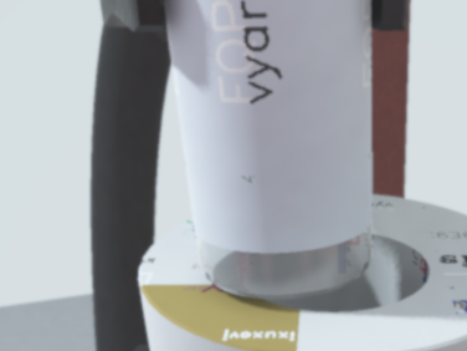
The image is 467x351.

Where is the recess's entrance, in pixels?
(333, 266)
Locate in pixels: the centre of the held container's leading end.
(286, 266)
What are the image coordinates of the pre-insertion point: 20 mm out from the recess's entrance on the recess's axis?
(333, 189)
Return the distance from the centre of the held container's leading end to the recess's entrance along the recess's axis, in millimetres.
1
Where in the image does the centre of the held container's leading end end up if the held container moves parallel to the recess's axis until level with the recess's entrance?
(287, 271)
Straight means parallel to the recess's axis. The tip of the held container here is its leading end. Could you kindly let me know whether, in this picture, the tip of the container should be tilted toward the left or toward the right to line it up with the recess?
The tip should be tilted toward the left.
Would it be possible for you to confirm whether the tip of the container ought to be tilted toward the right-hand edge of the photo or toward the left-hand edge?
It ought to be tilted toward the left-hand edge.
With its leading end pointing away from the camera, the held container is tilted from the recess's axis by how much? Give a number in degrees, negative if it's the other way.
-3
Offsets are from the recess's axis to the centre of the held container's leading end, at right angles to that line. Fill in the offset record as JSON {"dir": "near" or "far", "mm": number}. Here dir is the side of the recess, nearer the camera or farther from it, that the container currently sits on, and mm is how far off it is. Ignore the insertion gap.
{"dir": "near", "mm": 3}
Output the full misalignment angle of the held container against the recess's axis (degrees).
3
